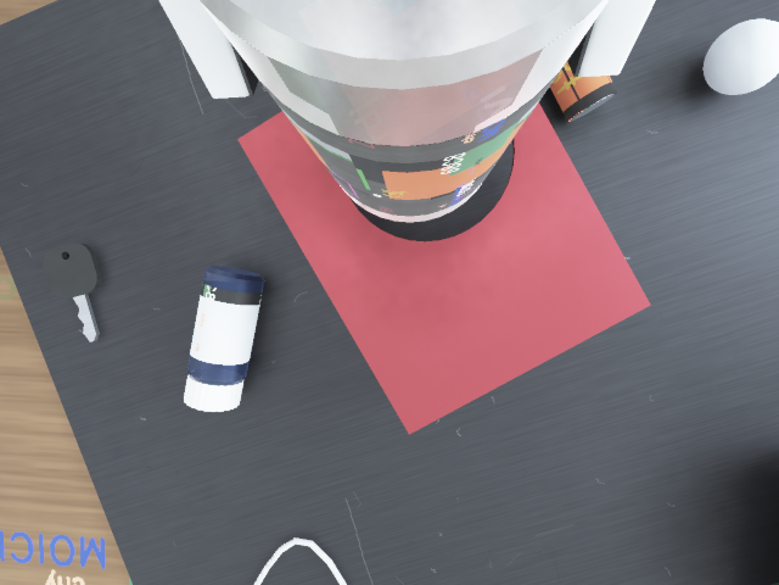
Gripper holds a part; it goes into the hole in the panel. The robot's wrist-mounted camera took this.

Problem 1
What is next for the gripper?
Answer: Tilt the part's rear end 2.8° toward the bottom of the picture, pivoting on its lower end. Shift the part 5.4 mm to the right. Then push it straight in.
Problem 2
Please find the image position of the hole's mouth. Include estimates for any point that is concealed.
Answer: [425, 153]
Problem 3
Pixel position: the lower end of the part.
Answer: [410, 137]
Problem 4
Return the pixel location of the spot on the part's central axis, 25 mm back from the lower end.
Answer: [409, 107]
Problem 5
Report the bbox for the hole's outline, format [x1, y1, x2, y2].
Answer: [338, 62, 514, 240]
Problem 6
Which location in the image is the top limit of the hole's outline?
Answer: [425, 61]
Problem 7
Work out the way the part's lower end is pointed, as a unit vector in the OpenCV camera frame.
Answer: [0.06, -0.02, 1.00]
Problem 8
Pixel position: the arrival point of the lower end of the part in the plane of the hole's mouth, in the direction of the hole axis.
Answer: [410, 147]
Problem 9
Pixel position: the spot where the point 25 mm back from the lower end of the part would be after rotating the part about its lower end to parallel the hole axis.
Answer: [409, 112]
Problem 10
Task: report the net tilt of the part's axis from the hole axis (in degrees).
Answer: 2.8
